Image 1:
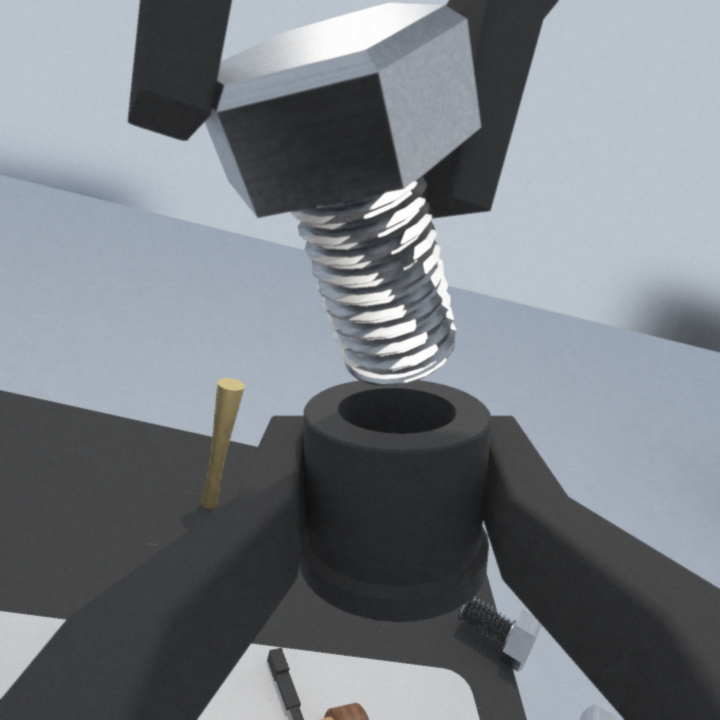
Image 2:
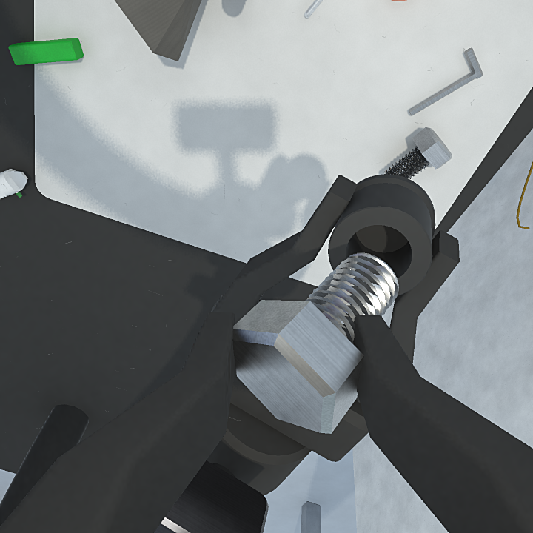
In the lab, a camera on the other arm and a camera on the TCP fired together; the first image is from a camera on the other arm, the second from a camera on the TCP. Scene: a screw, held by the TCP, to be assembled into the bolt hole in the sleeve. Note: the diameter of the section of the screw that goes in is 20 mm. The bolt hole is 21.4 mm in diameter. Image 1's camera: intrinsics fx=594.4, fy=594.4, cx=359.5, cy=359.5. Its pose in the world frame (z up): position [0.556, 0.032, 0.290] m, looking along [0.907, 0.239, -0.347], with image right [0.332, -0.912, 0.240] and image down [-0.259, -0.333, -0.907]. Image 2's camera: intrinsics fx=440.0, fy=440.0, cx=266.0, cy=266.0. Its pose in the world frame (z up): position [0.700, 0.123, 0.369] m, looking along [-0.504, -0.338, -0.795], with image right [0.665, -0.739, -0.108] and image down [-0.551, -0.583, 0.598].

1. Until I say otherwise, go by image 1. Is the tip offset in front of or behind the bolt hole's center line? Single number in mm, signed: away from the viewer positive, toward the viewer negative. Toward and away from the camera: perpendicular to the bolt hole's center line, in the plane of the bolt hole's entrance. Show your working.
Image 1: tip at (399, 350), bolt hole at (396, 408)
Image 2: tip at (370, 278), bolt hole at (378, 254)
Let g be the gap along the axis, d the offset away from image 1's camera, and s the offset to the right in image 1
s ≈ 0.2 mm
In image 1 it looks 9.9 mm out along the axis: 0.92 g + 0.38 d = 9.9
In image 2 it looks 7.5 mm out along the axis: 0.44 g - 0.81 d + 0.39 s = 7.5
Solving: g = 11.9 mm, d = -2.7 mm
So: -2.7
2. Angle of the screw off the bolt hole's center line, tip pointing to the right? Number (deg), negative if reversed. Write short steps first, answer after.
Tip at (399, 350)
30 mm back along its center line: (355, 184)
If it were straight, that would be at (405, 164)
The difference has a component of 47.5 px to the left
At about 6.77 px/mm, that's 47.5 / 6.77 = 7.0 mm
Its back end leans asin(7.0 / 30) = 13° that way, so its tip points to the right
So: 13
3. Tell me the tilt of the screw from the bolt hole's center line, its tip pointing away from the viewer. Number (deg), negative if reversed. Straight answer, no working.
21
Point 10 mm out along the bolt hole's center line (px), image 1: (398, 355)
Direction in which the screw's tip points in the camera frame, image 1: [0.25, 0.77, 0.59]
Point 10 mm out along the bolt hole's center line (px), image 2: (375, 268)
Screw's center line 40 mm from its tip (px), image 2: (295, 362)
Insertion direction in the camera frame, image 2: [0.30, -0.46, 0.84]
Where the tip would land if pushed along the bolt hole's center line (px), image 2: (374, 260)
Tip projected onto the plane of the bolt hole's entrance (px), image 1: (397, 414)
